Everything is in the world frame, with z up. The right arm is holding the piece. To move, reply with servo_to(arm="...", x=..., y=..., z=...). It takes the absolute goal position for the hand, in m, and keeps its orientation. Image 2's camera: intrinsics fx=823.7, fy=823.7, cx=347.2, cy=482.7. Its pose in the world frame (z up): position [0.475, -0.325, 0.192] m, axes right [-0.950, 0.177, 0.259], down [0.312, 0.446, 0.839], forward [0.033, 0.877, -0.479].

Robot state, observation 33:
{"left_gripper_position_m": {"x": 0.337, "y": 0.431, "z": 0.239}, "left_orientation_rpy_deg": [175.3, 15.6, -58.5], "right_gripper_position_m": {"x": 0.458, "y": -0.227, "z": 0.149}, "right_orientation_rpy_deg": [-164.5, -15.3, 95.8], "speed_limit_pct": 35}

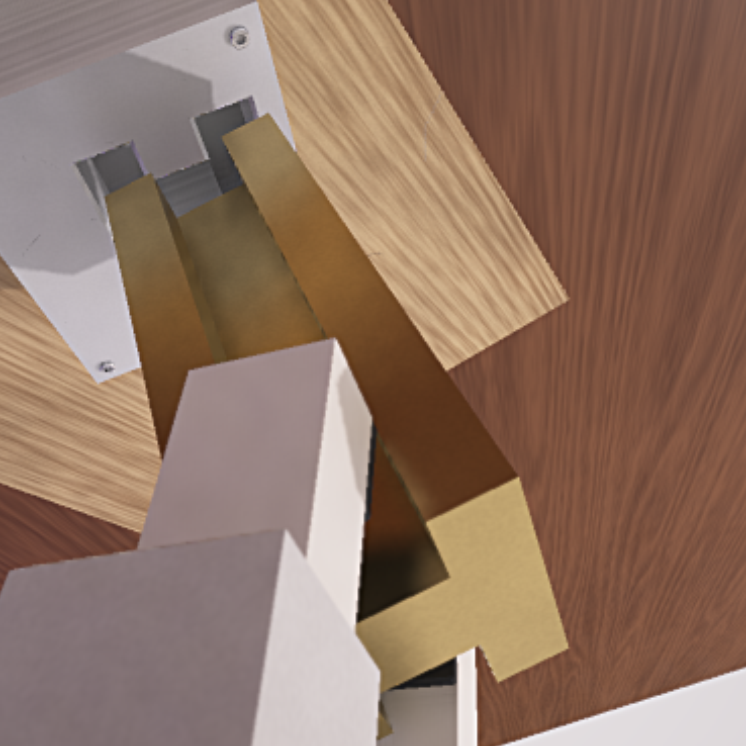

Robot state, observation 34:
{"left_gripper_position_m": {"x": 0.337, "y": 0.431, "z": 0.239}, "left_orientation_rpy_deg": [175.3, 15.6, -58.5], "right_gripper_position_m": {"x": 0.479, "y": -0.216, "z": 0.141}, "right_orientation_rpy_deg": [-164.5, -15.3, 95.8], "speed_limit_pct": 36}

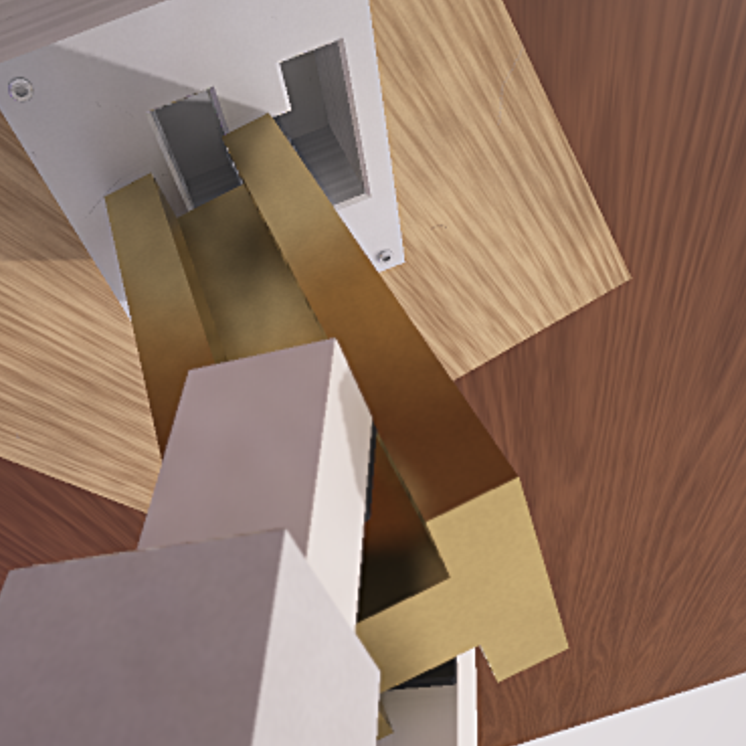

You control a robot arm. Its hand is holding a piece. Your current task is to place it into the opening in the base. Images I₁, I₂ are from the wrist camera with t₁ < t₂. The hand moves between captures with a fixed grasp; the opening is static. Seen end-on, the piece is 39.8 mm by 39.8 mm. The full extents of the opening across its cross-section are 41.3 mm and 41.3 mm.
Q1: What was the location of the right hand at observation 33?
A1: {"x": 0.458, "y": -0.227, "z": 0.149}

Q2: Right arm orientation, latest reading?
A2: [-164.5, -15.3, 95.8]
